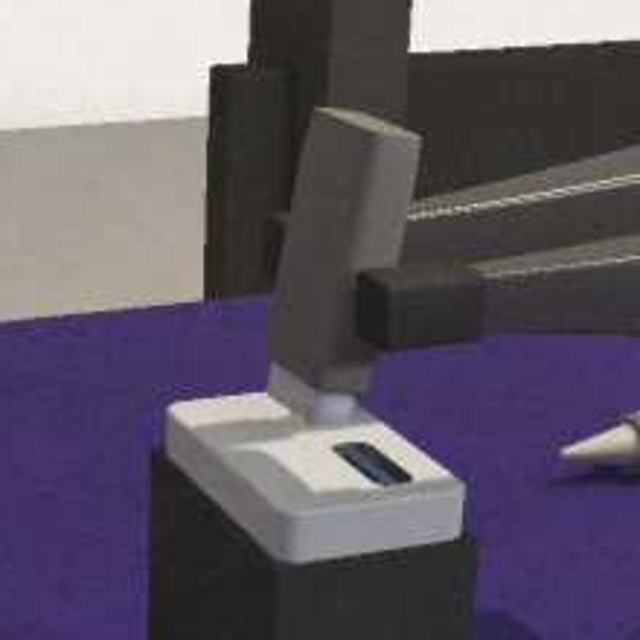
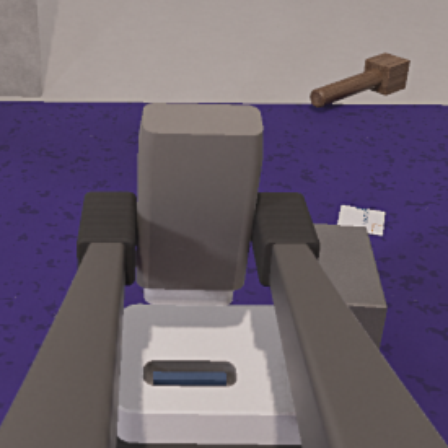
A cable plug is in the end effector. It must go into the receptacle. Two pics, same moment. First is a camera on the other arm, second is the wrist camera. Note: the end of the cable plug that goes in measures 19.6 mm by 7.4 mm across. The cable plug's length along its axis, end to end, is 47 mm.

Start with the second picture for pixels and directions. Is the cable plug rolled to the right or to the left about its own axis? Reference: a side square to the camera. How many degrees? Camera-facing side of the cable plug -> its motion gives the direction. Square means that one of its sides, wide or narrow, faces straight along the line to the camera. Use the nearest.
Right, 5.3°

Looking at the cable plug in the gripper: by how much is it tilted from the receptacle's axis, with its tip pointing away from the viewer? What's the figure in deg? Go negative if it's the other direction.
10.3

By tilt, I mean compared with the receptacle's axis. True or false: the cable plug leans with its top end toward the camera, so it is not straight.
True

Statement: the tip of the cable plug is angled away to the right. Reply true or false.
false

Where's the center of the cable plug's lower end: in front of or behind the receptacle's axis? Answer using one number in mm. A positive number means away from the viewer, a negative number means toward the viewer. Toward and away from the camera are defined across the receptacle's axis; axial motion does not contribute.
13.2
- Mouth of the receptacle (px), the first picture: (371, 462)
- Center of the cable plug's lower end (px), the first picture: (305, 410)
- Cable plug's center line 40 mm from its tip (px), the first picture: (356, 168)
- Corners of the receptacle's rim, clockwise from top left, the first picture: (325, 445), (366, 440), (419, 481), (377, 487)
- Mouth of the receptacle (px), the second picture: (189, 373)
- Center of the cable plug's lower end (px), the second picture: (188, 293)
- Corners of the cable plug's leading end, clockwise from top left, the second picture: (144, 279), (230, 281), (233, 306), (143, 305)
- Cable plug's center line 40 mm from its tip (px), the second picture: (199, 150)
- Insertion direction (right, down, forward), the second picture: [-0.01, 0.88, 0.48]
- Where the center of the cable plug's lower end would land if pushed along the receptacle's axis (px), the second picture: (186, 331)
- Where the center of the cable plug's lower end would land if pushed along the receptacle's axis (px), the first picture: (302, 473)
